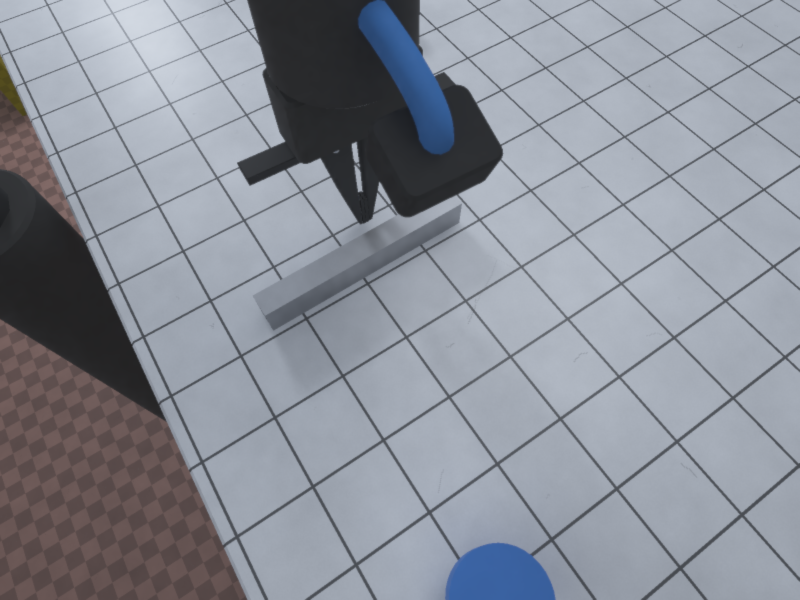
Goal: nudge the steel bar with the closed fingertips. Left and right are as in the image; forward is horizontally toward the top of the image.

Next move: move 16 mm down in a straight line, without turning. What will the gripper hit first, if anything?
The table
